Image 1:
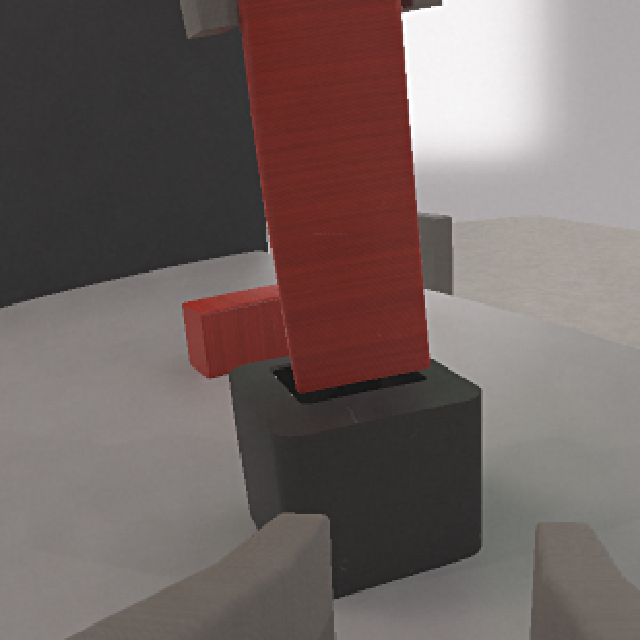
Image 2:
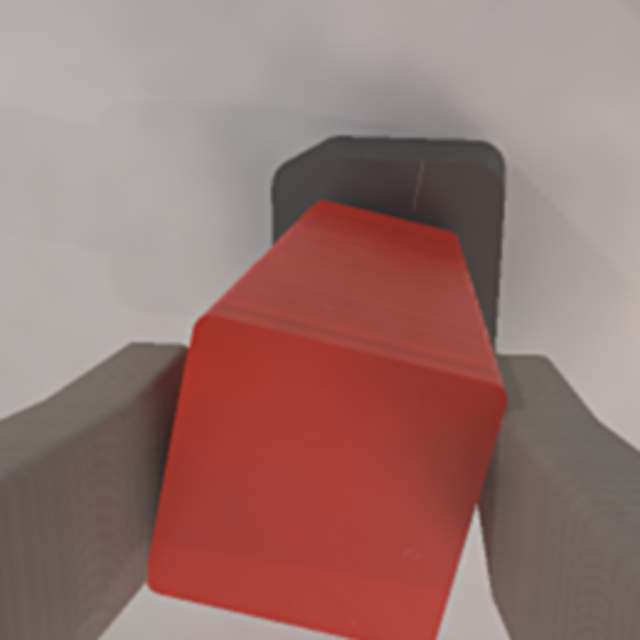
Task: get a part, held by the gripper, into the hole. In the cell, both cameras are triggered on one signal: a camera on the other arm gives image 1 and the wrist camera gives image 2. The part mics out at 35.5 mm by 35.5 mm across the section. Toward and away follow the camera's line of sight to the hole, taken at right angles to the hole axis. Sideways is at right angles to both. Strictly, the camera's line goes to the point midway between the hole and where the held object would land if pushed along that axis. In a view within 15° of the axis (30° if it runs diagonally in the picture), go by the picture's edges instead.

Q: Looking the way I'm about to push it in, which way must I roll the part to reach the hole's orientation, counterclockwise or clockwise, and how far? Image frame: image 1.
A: Counterclockwise, 12°.

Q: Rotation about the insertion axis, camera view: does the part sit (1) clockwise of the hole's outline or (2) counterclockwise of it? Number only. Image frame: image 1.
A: 1

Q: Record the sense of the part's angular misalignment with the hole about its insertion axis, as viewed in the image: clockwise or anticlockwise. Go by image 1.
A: clockwise

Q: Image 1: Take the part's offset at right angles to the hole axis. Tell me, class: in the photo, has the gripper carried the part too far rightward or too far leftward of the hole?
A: It has carried it too far rightward.

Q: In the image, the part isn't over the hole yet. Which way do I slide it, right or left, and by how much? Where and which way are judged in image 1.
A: Left, 3.3 mm

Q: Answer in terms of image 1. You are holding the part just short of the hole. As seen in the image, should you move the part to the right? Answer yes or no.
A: No

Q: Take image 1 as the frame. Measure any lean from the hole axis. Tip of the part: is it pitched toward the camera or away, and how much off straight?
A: Away, 6°

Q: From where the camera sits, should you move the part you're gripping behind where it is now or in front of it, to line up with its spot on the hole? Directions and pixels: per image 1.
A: Behind

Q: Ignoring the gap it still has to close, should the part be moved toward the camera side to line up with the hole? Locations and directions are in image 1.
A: No

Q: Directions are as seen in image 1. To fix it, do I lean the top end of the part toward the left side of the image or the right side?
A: Right side

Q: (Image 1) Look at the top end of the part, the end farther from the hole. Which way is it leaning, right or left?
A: Left

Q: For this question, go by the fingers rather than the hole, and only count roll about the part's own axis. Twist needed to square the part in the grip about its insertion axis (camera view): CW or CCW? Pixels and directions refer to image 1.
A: CCW
